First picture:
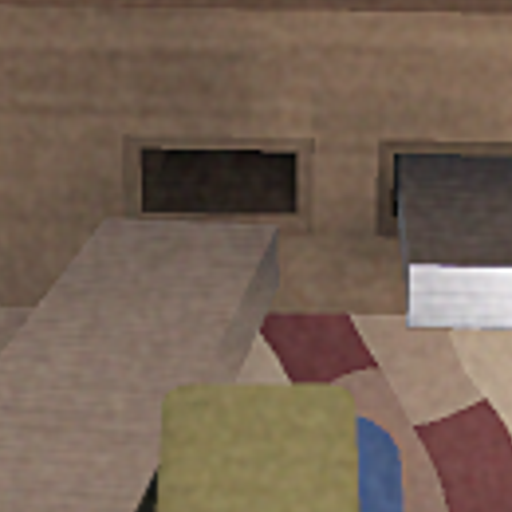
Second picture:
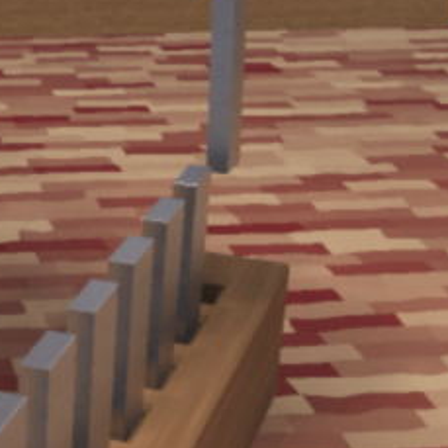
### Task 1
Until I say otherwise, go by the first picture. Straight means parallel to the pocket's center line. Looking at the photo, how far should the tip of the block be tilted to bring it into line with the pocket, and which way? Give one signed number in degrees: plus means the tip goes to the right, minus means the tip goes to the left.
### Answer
-6°

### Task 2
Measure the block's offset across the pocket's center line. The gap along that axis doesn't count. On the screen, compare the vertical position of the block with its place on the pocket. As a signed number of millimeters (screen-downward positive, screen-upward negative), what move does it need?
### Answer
+2 mm

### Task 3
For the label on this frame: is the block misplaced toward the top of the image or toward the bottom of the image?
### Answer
Top

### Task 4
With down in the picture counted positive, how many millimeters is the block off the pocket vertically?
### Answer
-2 mm

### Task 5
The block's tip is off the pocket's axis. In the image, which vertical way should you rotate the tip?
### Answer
Down

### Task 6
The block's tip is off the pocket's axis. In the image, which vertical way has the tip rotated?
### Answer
Up

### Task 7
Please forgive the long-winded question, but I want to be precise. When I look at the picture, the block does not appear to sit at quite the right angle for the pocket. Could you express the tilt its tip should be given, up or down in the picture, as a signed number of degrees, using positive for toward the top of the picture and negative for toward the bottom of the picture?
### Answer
-4°
